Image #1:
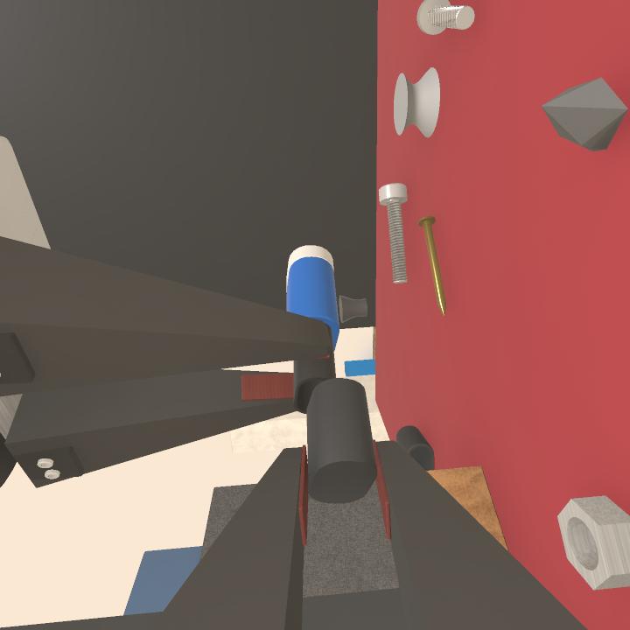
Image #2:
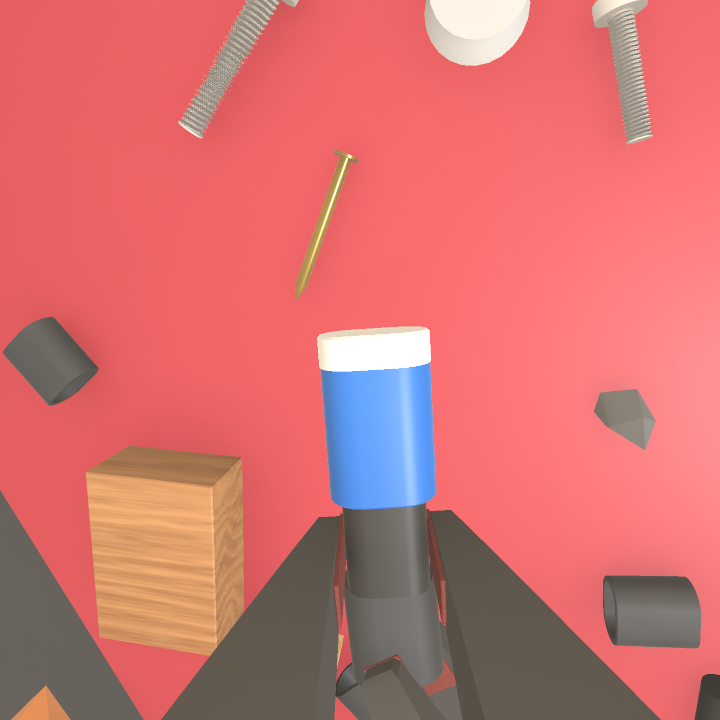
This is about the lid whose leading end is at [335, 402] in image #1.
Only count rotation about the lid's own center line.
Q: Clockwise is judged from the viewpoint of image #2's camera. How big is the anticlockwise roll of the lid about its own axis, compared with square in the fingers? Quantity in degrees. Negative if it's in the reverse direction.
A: 16
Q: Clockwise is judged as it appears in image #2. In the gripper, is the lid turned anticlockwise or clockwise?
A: anticlockwise
